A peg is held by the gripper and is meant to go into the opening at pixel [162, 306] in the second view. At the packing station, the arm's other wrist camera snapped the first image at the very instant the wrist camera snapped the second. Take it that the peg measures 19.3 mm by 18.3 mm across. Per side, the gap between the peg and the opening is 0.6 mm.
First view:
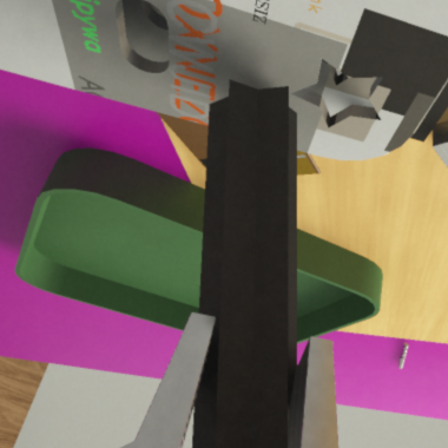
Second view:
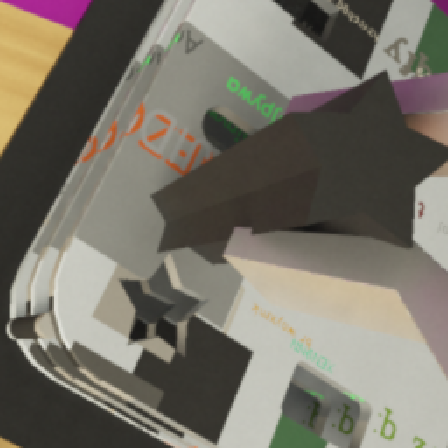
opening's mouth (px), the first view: [340, 97]
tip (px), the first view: [255, 101]
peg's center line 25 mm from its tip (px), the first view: [252, 212]
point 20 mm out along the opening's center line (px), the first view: [328, 169]
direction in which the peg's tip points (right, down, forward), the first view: [-0.03, -0.96, 0.28]
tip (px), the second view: [192, 220]
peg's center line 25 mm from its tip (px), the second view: [227, 208]
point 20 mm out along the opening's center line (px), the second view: [214, 300]
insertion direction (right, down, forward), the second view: [-0.43, 0.16, 0.89]
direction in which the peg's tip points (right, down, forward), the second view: [-0.15, 0.09, 0.98]
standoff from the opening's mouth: 4.6 mm
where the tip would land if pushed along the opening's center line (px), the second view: [181, 223]
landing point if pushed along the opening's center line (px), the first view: [259, 86]

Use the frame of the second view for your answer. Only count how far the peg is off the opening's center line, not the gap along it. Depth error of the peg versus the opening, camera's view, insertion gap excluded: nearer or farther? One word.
farther

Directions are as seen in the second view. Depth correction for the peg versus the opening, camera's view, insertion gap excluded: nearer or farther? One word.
nearer

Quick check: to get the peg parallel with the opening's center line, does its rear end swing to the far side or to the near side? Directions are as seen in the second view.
far side

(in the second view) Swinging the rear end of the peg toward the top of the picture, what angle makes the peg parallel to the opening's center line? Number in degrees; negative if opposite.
1

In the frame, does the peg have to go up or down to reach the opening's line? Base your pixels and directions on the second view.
It has to go down in the frame.

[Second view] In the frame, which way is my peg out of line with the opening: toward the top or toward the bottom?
top
